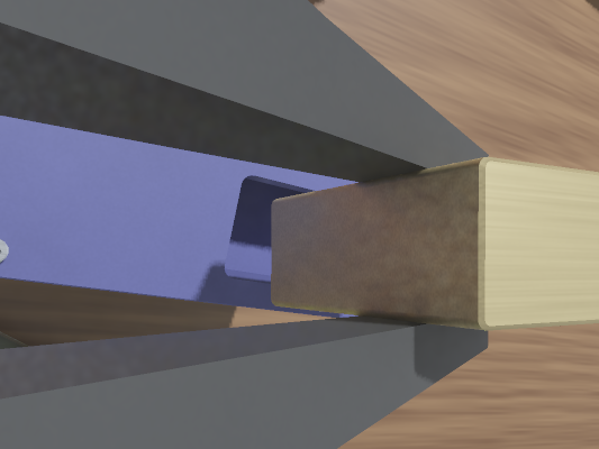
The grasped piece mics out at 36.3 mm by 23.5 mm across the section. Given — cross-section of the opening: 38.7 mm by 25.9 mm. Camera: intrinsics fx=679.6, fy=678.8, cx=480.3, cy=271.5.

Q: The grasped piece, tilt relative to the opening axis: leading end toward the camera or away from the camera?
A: away
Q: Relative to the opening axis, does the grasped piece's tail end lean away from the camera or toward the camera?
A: toward
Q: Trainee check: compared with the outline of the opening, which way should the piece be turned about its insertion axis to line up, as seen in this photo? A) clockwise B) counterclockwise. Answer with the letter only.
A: A
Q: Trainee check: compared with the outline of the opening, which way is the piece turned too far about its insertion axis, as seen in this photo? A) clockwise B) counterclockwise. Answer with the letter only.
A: B
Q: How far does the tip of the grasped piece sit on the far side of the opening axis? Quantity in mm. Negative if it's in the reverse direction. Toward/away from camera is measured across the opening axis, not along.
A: -0.9
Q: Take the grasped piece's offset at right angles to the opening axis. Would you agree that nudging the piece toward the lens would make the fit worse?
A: Yes
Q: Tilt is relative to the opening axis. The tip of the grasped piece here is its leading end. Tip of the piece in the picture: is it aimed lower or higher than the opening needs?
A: lower
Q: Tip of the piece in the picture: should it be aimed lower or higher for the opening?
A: higher
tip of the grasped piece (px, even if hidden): (345, 254)
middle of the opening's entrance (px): (305, 239)
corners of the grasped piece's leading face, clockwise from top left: (273, 201), (409, 211), (408, 299), (272, 303)
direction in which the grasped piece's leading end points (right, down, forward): [-0.62, -0.01, 0.78]
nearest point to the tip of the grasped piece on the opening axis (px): (350, 250)
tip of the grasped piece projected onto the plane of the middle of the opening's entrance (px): (301, 242)
